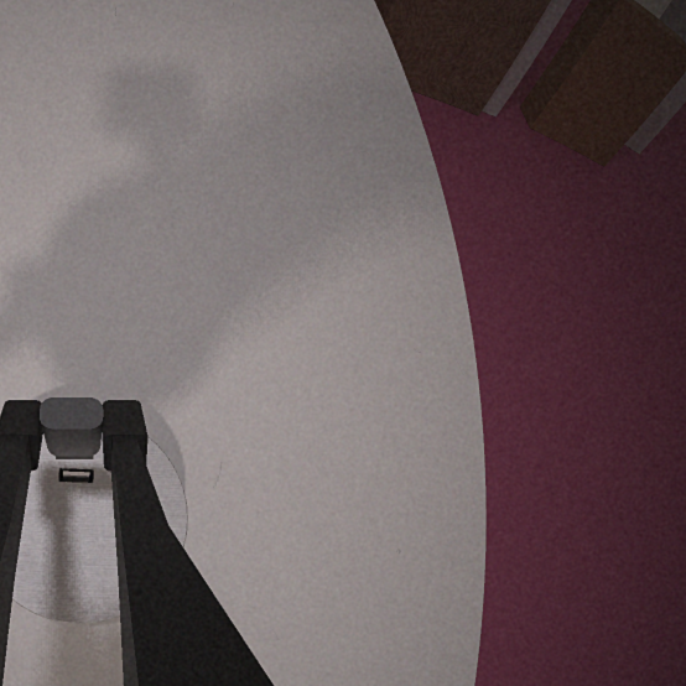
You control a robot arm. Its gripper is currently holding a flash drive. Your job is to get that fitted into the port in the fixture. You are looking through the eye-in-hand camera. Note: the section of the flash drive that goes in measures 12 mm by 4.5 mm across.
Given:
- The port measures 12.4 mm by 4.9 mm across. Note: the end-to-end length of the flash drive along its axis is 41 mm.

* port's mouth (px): [76, 475]
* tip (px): [74, 452]
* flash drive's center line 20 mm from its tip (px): [73, 435]
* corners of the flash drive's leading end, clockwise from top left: [56, 446], [93, 446], [93, 459], [55, 459]
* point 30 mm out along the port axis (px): [74, 455]
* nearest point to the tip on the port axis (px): [74, 460]
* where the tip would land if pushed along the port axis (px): [76, 469]
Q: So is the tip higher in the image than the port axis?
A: yes
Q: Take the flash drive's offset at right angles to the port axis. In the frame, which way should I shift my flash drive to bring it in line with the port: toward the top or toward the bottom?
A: bottom
